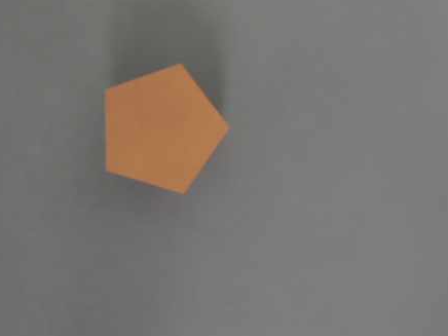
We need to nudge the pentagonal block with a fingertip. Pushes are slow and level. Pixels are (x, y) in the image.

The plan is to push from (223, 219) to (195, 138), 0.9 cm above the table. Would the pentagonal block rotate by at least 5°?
Yes
